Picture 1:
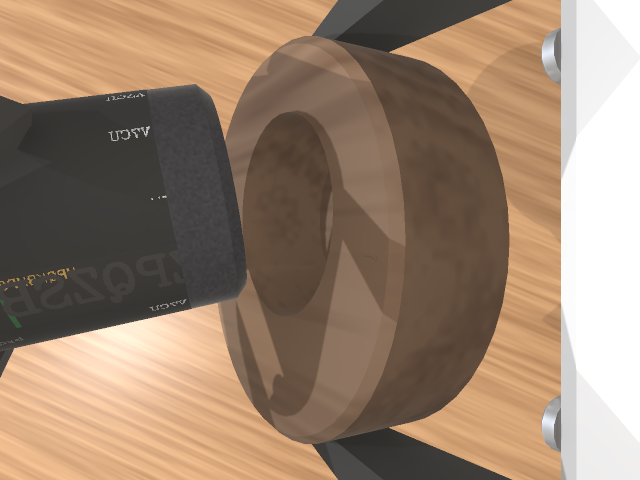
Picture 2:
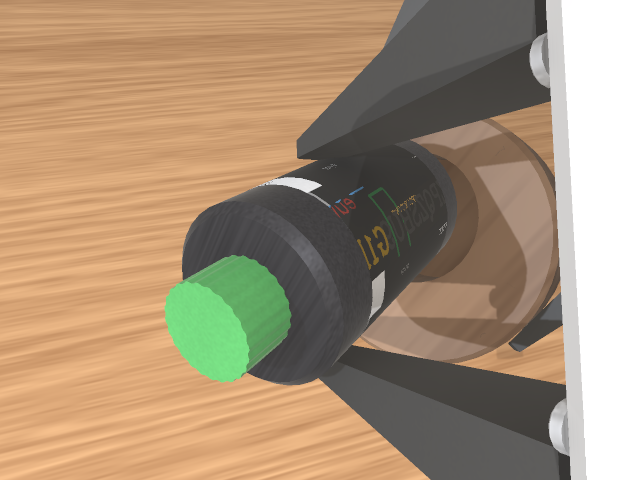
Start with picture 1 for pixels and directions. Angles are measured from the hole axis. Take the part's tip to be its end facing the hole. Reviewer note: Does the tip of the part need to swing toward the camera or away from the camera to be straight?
The tip needs to swing 15.2° away from the camera.
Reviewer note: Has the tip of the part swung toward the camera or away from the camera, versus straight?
The tip has swung 15.2° toward the camera.
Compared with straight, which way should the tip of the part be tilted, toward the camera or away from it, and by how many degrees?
Away from the camera, 15.2°
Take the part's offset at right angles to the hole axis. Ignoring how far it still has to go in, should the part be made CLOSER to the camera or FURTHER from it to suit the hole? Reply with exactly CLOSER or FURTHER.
FURTHER
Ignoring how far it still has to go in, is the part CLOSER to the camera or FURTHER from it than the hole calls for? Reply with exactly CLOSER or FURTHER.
CLOSER
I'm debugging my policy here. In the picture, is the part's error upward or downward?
Upward
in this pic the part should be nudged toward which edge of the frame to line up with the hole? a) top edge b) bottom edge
b
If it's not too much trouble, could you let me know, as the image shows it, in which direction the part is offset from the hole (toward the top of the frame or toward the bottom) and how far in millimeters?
Toward the top of the frame, 3.9 mm
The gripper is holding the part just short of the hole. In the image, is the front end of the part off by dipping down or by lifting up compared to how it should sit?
up
